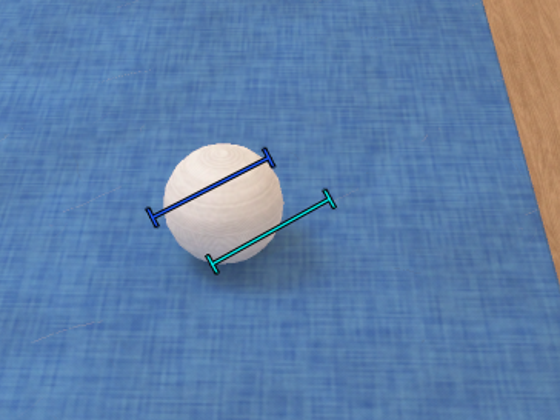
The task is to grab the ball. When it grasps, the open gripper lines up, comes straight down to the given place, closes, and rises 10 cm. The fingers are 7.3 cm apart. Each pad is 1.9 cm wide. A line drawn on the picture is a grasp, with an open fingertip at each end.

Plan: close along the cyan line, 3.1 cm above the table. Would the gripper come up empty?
Yes
